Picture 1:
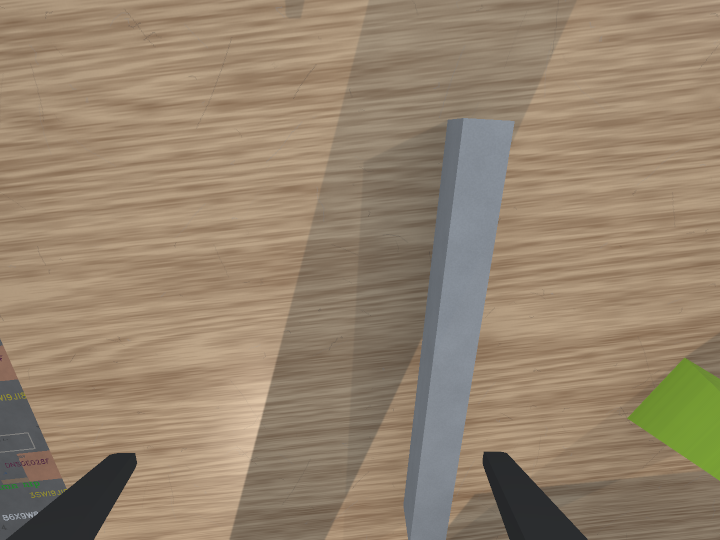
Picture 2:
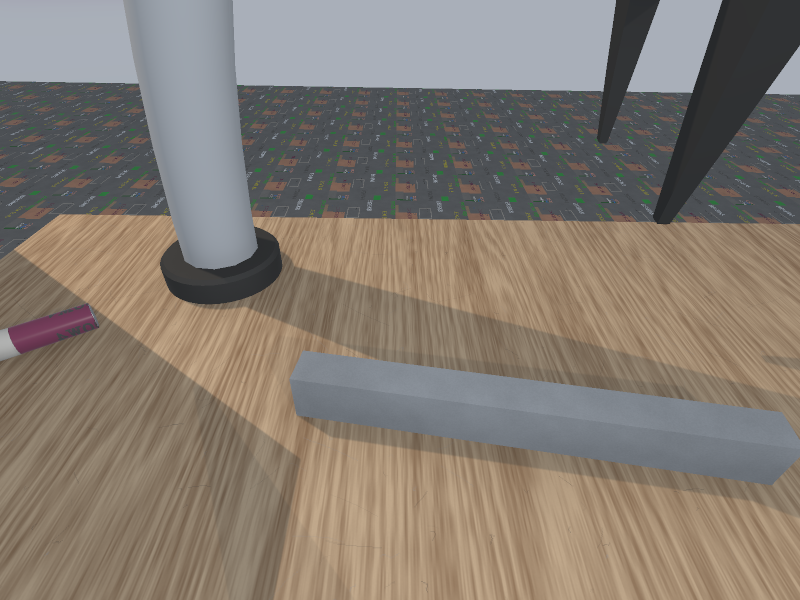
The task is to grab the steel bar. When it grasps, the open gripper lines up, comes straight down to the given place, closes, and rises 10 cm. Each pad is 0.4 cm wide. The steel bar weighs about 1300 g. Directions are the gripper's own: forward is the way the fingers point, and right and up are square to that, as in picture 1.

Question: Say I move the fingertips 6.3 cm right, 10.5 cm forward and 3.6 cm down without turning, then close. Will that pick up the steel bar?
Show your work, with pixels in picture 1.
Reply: Open fingertips: [360, 363] and [531, 363]
Their height above the table: 1.9 cm
Way in: clear.
The fingers overlap it by 1.1 cm from their tips.
Width at the pads: 2.1 cm
Once gripped, the pads press on it head-on.
Weight: about 1300 g
Center of mass: [445, 358], 0.1 cm horizontally from the middle of where it's gripped
The pads can hold that.
Answer: Yes.

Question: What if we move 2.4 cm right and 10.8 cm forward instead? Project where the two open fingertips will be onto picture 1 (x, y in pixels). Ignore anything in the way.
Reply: [285, 300] and [464, 301]

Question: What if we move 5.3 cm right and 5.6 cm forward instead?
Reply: [340, 351] and [570, 351]

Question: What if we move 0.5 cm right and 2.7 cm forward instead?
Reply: [191, 396] and [472, 396]

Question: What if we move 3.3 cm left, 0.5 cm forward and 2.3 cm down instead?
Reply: [42, 505] and [358, 503]

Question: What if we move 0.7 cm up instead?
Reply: [131, 435] and [486, 434]

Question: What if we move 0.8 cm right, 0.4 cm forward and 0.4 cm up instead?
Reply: [168, 435] and [507, 434]
